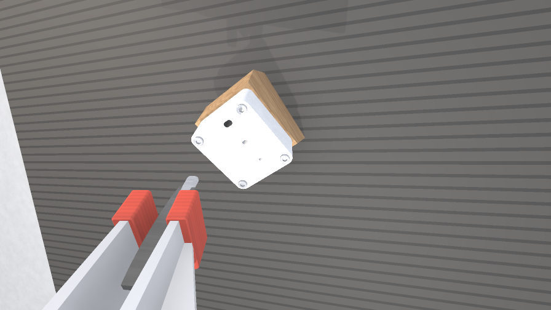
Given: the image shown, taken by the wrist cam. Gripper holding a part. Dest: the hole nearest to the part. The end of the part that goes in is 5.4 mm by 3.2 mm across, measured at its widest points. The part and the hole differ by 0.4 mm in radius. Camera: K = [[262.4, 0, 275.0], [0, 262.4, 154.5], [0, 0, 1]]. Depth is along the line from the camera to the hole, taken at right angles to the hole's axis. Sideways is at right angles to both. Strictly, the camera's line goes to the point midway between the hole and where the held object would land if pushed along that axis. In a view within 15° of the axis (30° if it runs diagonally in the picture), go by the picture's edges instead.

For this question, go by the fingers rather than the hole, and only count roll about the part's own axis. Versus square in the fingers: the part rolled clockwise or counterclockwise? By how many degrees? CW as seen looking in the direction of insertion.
Hard to tell from this view: somewhere between 20° clockwise and 13° counterclockwise. I'd look again from closer, or from another side.

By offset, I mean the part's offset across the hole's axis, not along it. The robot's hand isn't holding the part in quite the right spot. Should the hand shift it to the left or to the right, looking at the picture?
It should shift it to the right.

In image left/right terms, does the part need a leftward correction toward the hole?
No

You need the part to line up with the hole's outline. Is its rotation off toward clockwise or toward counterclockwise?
It's off toward clockwise.

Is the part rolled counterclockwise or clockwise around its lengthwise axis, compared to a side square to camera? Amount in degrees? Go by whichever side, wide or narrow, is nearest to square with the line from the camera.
Can't tell exactly from this view: probably between 11° counterclockwise and 44° counterclockwise. A closer look or another angle would help.
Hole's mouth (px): [228, 123]
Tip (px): [193, 178]
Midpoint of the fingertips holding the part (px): [172, 215]
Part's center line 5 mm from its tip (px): [189, 185]
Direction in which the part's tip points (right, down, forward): [0.09, -0.56, 0.82]
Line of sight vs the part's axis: 45°
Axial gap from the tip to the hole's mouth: 61.5 mm
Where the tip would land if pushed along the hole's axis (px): [221, 121]
